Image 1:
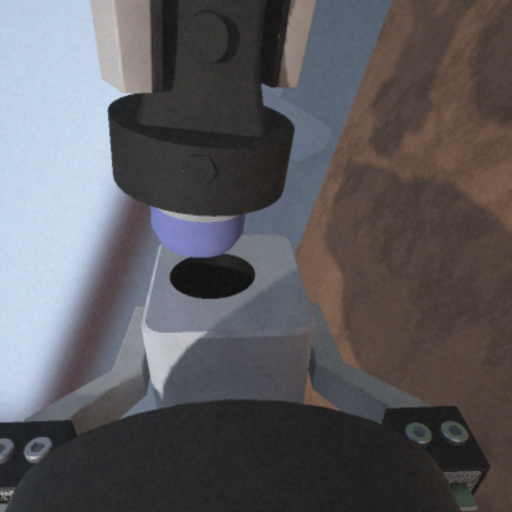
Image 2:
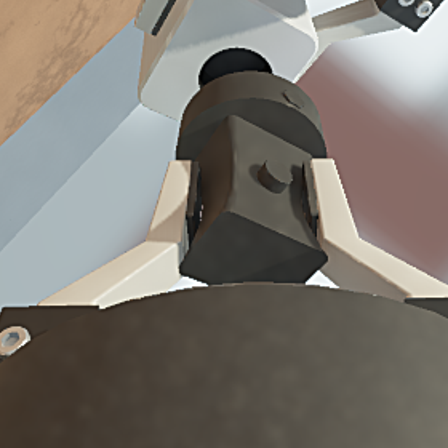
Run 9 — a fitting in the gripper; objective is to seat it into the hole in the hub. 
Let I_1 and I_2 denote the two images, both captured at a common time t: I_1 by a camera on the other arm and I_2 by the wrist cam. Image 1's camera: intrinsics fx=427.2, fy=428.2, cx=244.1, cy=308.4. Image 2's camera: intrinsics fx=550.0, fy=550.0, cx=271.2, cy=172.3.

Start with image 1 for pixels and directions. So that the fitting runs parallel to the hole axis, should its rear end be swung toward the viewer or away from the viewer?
Away
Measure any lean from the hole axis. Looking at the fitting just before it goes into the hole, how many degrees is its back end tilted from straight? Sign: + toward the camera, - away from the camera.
+3°
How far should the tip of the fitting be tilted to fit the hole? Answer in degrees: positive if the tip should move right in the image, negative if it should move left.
+6°
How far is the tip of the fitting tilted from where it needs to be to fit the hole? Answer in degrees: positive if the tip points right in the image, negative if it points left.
-6°
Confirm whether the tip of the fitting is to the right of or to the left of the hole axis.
Left
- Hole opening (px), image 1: (212, 274)
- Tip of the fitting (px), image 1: (197, 236)
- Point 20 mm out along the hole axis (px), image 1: (209, 209)
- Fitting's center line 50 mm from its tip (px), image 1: (209, 10)
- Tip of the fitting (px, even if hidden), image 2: (250, 104)
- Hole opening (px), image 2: (236, 80)
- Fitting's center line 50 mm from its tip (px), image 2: (252, 211)
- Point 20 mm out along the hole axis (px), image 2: (240, 118)
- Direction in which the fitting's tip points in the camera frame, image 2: [-0.04, -0.61, 0.79]
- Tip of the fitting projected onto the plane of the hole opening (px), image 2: (247, 81)
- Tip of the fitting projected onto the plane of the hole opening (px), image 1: (200, 277)
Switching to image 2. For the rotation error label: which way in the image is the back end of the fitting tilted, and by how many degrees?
Left, 4°
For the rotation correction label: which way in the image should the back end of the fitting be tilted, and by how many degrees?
Right, 4°
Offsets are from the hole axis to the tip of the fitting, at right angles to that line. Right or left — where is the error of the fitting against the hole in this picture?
Right
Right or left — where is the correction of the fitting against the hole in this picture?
Left
